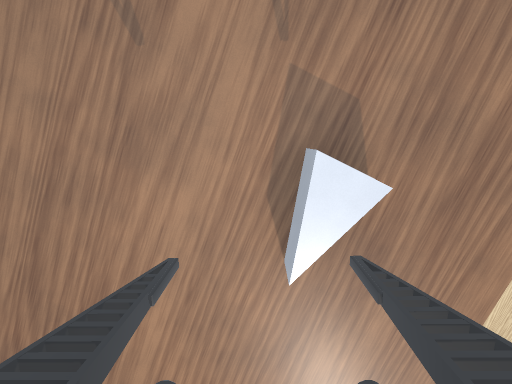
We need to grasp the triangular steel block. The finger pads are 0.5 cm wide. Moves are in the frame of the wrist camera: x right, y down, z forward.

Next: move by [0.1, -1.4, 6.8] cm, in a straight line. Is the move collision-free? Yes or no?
No
